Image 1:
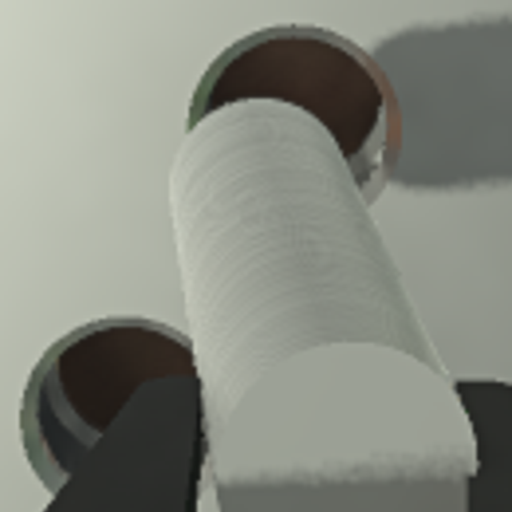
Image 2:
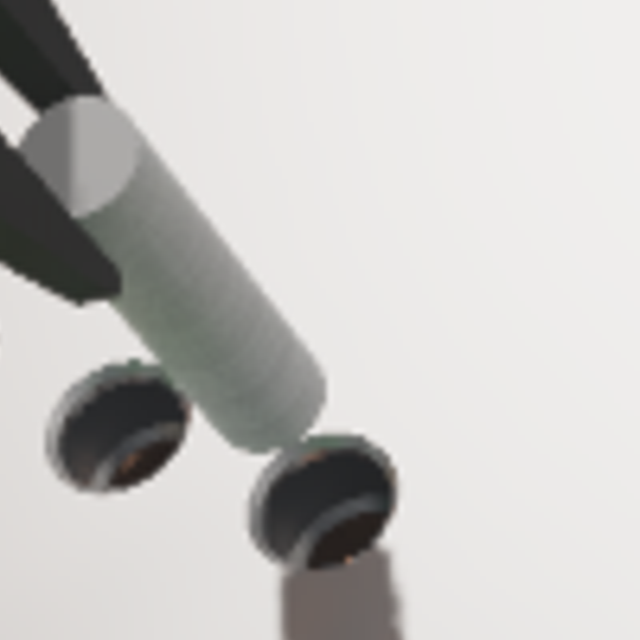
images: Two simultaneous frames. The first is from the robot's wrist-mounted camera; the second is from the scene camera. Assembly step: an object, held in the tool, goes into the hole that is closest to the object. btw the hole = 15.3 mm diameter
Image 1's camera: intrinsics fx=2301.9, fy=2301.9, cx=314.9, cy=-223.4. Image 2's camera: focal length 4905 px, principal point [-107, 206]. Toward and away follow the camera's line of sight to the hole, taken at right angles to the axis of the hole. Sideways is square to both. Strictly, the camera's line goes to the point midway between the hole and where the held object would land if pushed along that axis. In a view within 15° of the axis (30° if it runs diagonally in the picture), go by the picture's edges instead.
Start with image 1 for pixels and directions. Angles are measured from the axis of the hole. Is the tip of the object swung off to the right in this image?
No.
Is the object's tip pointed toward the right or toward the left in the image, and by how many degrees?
Toward the left, 6°
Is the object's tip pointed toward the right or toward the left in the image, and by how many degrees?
Toward the left, 6°
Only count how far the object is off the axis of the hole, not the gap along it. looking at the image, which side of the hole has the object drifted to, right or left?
left
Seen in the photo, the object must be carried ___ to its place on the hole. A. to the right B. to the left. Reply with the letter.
A
